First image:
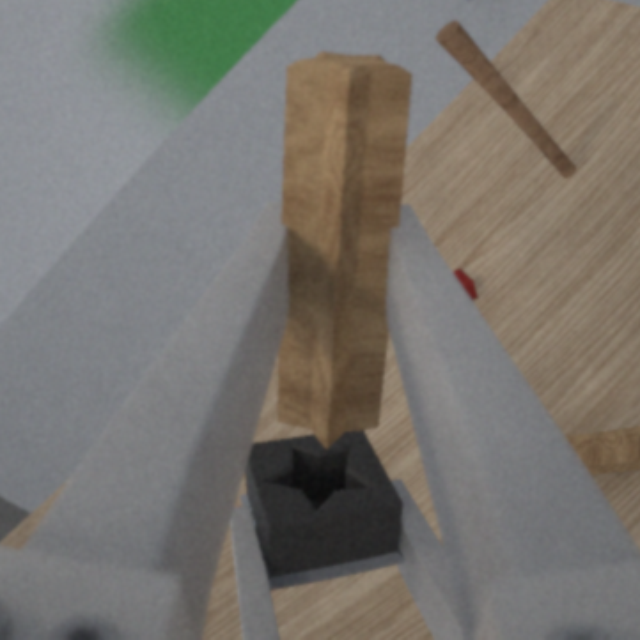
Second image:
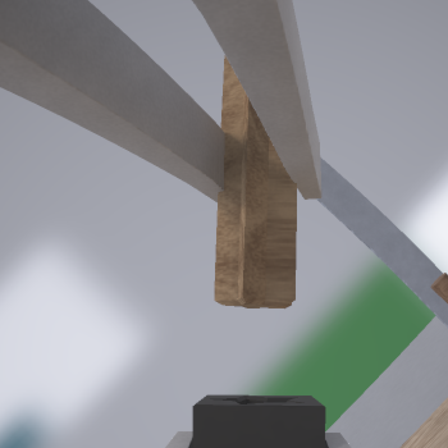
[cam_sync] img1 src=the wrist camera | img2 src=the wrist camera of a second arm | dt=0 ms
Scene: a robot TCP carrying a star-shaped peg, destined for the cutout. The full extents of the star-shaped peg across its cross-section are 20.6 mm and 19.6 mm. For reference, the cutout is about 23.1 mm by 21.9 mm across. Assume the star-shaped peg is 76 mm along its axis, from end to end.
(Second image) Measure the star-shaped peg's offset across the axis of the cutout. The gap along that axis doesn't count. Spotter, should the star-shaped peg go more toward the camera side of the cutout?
No
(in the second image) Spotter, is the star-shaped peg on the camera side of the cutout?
Yes
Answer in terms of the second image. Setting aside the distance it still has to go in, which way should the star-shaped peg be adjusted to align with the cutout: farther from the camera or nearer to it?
Farther
